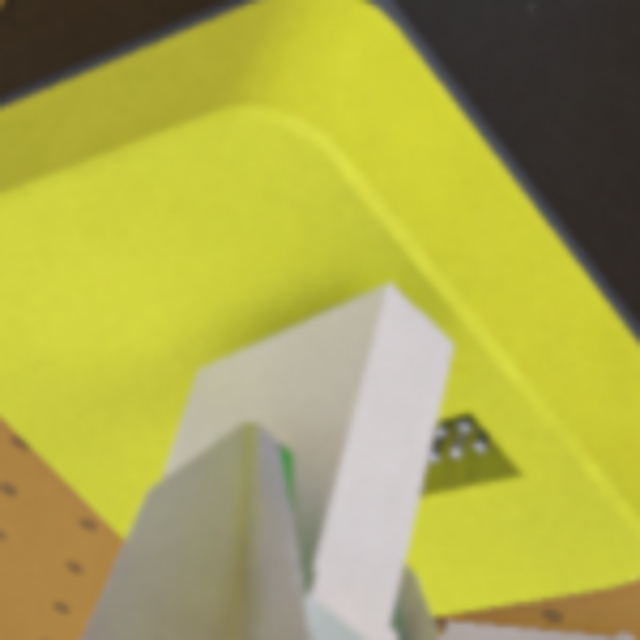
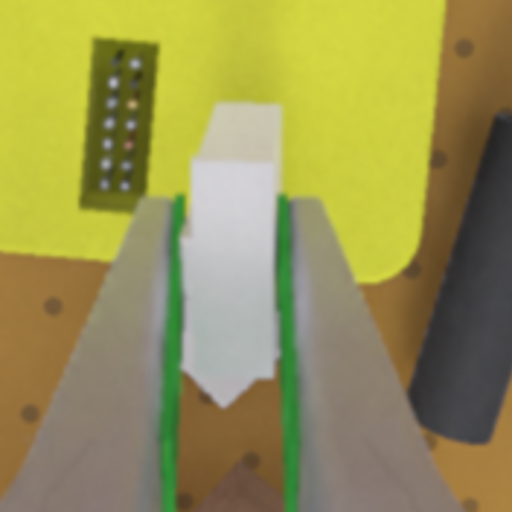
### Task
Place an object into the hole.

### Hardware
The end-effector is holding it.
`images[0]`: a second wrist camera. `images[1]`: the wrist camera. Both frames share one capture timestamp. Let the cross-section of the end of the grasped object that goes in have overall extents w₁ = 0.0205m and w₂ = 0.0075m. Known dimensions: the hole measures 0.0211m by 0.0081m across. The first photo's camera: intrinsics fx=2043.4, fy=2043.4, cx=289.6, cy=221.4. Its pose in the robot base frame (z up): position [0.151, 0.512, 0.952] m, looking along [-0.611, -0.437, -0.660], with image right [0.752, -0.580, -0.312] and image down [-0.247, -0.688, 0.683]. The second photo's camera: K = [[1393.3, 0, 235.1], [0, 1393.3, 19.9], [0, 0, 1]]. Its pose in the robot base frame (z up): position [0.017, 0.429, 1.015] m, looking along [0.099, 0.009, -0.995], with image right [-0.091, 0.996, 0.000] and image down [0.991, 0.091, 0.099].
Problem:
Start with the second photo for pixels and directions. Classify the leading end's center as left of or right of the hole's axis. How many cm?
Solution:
Right, 1.6 cm
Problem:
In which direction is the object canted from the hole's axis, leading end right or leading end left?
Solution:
Right
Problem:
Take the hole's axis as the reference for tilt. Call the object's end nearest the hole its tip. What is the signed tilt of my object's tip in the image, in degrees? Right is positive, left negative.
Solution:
4°
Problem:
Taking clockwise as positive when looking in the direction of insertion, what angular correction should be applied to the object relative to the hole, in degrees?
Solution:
5°
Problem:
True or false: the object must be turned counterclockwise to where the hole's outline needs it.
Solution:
False
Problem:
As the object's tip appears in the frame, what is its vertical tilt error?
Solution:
Tip tilted up
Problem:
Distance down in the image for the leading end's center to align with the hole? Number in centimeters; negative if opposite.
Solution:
-0.7
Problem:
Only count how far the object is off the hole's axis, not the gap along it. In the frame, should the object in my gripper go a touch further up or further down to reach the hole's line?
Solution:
up
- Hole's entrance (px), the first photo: (395, 466)
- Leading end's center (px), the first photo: (322, 354)
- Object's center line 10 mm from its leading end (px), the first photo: (294, 455)
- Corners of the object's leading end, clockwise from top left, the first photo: (199, 367), (389, 281), (453, 341), (261, 421)
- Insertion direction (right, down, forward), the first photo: [0.31, -0.68, 0.66]
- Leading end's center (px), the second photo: (248, 188)
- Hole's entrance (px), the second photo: (119, 126)
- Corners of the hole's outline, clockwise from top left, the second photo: (92, 36), (160, 42), (145, 216), (78, 210)
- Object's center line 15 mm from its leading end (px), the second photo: (241, 227)
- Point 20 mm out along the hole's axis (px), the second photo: (103, 160)
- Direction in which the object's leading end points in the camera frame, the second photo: [0.06, -0.17, 0.98]
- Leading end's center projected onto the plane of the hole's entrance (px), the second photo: (248, 182)
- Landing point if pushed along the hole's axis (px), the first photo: (334, 325)
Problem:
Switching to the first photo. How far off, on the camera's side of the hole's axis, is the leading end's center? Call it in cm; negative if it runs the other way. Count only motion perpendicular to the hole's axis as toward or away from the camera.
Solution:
1.4
